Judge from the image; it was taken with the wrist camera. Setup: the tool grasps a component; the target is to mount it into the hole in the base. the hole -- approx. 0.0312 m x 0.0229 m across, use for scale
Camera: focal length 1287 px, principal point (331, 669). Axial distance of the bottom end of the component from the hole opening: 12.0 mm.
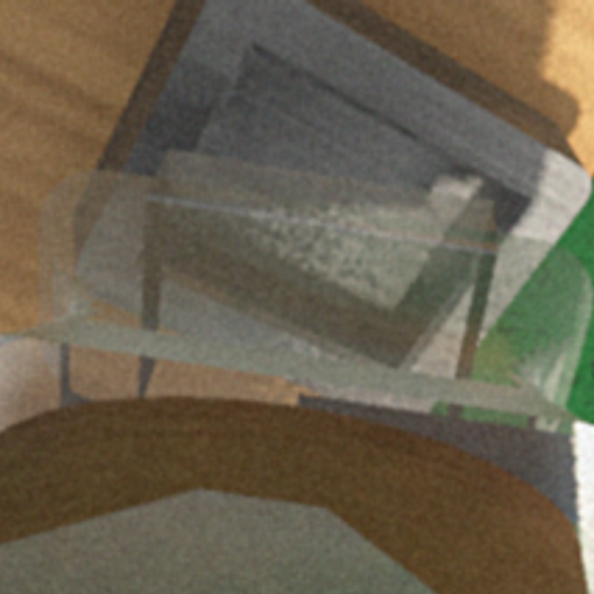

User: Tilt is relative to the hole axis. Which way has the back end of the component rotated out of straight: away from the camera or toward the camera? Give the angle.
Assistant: Toward the camera, 11°

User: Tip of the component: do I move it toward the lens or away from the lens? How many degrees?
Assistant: Toward the lens, 11°

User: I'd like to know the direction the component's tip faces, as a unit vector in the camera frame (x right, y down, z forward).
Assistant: [0.05, -0.63, 0.77]

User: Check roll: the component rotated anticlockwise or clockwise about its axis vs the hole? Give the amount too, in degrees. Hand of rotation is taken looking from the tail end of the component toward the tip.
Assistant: anticlockwise, 23°

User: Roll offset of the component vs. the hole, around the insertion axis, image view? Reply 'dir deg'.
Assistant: ccw 23

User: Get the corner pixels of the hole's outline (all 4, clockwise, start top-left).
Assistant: (255, 54), (520, 204), (397, 375), (145, 260)

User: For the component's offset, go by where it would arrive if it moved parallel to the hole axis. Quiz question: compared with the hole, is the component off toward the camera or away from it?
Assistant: Toward it

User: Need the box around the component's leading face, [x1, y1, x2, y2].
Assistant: [166, 150, 483, 395]

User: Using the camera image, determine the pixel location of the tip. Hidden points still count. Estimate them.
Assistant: (317, 280)

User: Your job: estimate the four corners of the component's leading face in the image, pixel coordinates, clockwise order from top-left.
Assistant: (178, 150), (483, 200), (440, 395), (166, 352)

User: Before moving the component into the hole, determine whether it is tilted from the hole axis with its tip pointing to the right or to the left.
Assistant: right

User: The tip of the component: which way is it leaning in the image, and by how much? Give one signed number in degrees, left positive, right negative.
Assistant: -9°

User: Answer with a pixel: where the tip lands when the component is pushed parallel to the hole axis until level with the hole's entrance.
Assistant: (300, 217)

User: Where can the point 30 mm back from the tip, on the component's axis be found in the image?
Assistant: (292, 438)

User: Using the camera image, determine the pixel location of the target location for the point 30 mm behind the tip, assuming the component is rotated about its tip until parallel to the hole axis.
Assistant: (371, 480)

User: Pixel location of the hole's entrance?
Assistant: (334, 232)
